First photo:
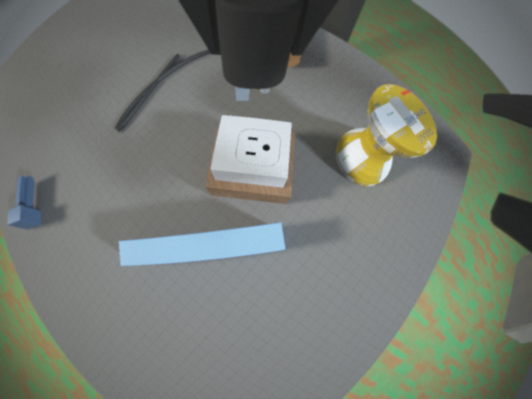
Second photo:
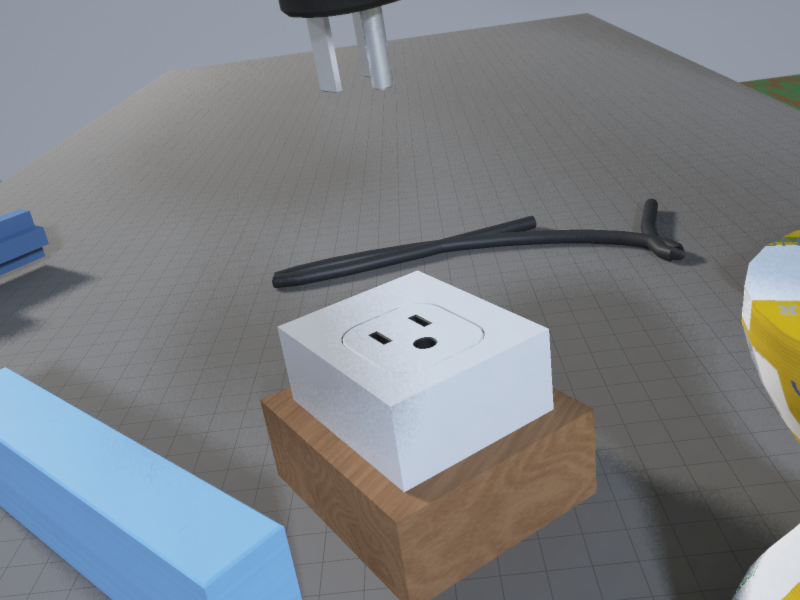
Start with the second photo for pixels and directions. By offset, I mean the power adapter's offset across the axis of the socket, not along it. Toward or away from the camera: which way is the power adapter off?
Away from the camera

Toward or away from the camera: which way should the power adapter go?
Toward the camera

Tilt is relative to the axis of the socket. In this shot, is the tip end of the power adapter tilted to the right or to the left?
It's tilted to the right.

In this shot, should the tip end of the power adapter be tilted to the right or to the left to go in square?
It should be tilted to the left.

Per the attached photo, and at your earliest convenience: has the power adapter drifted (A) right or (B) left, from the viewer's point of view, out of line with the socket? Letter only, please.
B

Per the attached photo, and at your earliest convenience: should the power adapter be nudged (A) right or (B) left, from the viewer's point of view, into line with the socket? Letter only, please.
A

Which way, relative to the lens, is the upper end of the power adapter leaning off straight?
Toward the lens
